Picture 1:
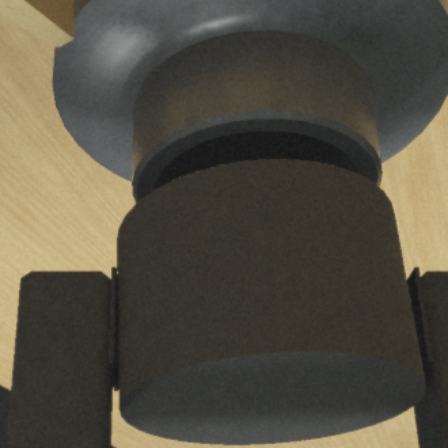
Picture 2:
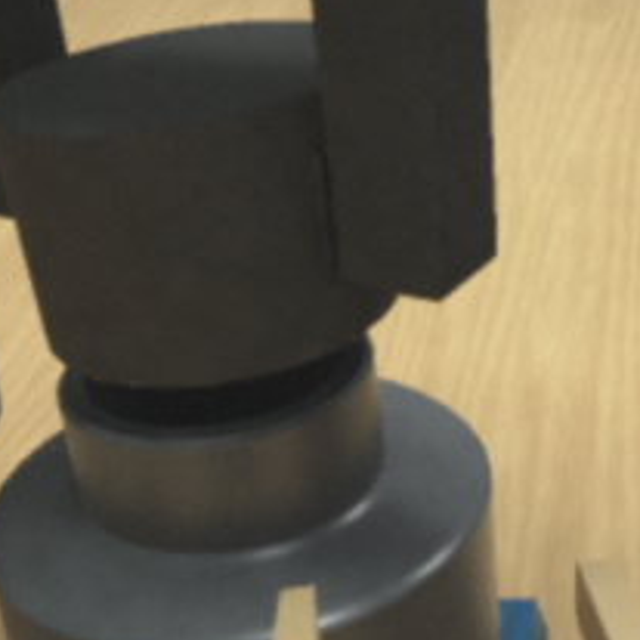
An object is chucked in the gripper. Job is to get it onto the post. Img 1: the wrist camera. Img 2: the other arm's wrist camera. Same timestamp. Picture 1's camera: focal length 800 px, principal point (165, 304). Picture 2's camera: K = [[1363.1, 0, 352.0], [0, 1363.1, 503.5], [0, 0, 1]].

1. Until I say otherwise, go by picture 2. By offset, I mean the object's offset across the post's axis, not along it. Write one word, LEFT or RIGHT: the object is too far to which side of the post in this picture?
RIGHT
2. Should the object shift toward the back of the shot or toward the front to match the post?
Toward the front
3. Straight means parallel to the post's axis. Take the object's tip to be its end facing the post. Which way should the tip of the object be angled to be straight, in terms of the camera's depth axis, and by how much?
Away from the camera, 2°
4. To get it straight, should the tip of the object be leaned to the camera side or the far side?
Lean it 2° to the far side.
